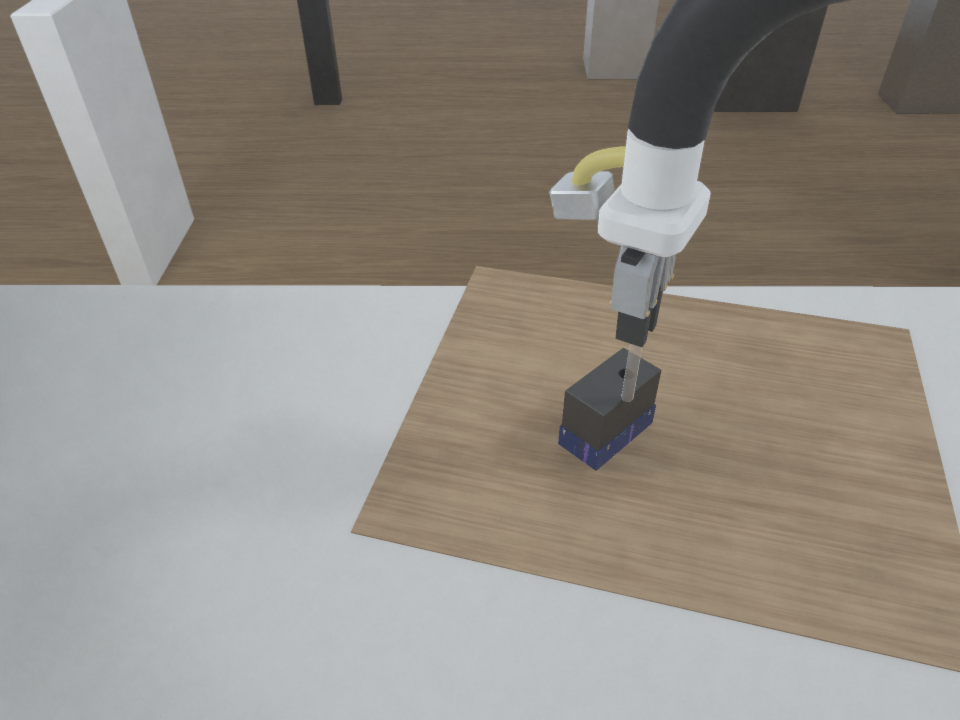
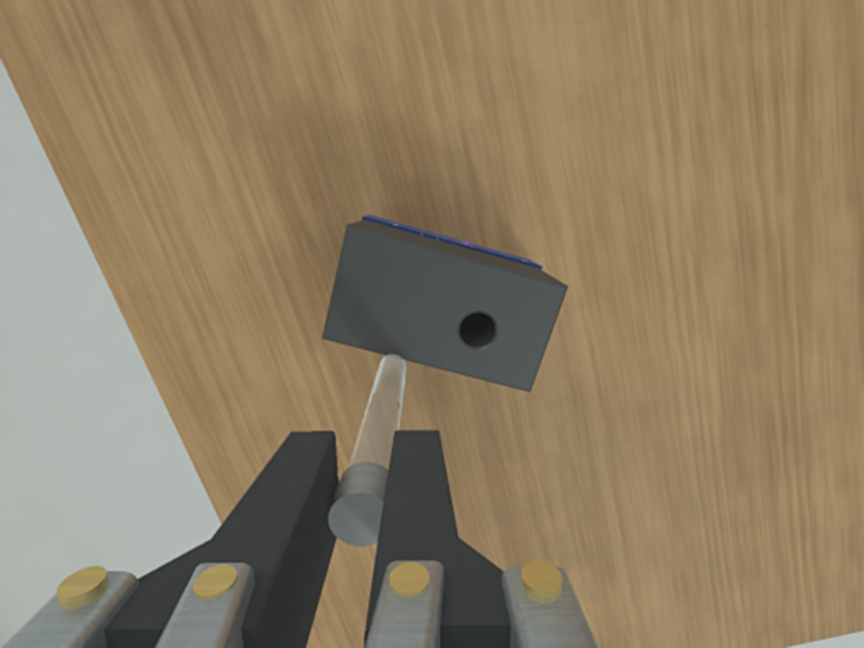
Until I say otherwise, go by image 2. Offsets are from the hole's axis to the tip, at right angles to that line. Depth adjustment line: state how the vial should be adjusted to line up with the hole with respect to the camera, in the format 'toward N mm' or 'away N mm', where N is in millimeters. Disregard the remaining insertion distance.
toward 11.4 mm

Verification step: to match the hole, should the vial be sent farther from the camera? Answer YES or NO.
NO

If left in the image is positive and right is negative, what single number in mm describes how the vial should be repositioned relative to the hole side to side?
-31.6 mm

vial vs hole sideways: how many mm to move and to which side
31.6 mm, right
